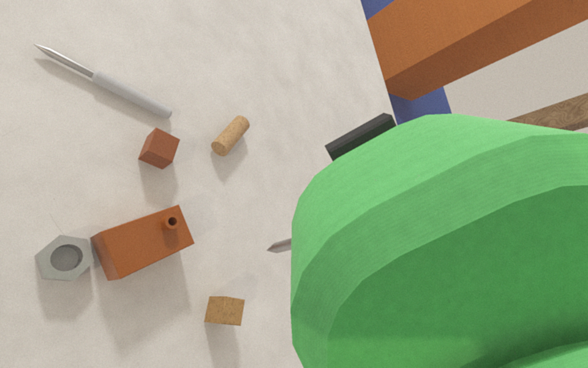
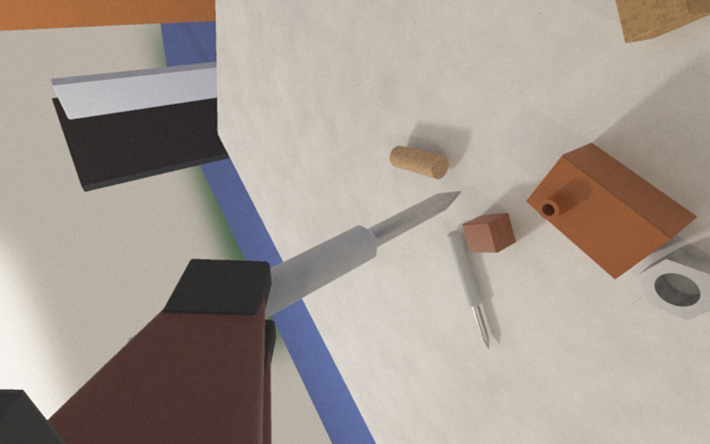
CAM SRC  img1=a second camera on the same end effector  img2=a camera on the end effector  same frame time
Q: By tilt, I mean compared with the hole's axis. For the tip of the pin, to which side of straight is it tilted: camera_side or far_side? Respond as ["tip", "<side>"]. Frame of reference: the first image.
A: ["tip", "far_side"]

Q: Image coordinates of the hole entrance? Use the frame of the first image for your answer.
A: x=172, y=221

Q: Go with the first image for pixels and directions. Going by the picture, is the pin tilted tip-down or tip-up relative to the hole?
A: tip-down

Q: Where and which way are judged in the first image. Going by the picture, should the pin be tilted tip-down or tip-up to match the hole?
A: tip-up

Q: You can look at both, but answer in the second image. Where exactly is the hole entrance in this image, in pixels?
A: x=548, y=209

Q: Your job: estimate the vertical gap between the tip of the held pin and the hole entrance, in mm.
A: 77.0 mm

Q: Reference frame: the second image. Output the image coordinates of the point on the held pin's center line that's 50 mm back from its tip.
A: x=332, y=259

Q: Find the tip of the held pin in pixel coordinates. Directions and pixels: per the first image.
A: x=267, y=250

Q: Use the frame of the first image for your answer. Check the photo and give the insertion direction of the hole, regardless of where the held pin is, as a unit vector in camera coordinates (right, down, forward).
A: [-0.70, 0.26, 0.67]

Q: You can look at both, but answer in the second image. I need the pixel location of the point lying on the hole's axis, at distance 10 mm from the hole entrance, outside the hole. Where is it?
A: x=536, y=216

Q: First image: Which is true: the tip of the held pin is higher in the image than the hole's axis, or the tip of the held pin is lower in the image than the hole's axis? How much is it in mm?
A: lower, 33.6 mm

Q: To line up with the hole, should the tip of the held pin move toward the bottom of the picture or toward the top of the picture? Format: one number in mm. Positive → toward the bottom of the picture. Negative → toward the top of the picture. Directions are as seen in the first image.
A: -33.6

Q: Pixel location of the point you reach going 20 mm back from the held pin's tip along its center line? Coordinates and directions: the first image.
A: x=289, y=244

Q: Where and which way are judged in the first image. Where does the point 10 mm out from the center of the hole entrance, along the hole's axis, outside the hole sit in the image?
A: x=178, y=218

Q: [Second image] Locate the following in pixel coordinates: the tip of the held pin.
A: x=459, y=192

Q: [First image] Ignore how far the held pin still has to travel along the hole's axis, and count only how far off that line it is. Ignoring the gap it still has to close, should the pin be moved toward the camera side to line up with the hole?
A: Yes

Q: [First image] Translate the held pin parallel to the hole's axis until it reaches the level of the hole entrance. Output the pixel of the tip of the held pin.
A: x=200, y=261

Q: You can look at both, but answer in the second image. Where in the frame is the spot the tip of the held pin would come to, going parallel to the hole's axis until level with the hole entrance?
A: x=581, y=142

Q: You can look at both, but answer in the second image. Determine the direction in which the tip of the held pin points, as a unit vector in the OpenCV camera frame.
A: [0.80, -0.39, 0.45]

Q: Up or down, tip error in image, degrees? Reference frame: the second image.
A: Up 4°

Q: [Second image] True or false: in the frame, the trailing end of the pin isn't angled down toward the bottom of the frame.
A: False

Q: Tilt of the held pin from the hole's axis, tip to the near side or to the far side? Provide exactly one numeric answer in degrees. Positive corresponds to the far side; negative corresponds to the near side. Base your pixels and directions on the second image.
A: -2

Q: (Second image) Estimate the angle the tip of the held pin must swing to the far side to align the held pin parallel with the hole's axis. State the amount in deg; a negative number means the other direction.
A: 2
